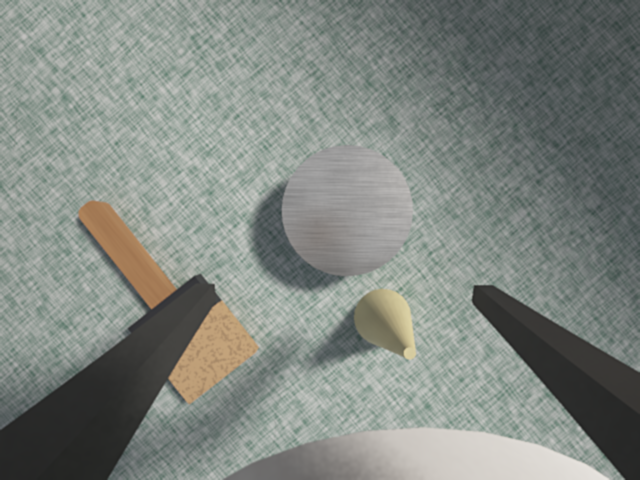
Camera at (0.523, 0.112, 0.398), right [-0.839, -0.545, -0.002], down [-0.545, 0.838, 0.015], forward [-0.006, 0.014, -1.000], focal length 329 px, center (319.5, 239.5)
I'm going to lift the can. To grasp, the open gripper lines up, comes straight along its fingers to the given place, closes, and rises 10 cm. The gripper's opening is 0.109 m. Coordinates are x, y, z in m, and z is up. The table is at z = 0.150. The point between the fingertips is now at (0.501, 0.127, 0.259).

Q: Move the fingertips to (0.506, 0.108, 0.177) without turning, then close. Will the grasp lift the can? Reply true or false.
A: true
